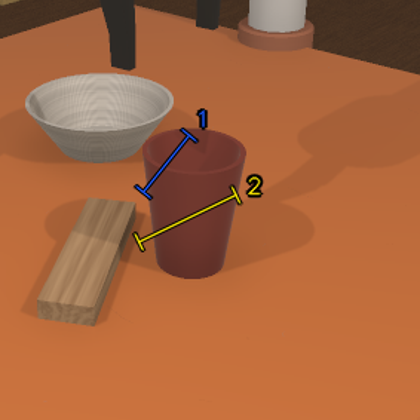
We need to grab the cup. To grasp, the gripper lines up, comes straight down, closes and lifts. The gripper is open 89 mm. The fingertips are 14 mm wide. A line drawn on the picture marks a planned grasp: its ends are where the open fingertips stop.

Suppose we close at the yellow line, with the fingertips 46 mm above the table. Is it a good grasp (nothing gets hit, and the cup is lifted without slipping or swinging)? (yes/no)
no
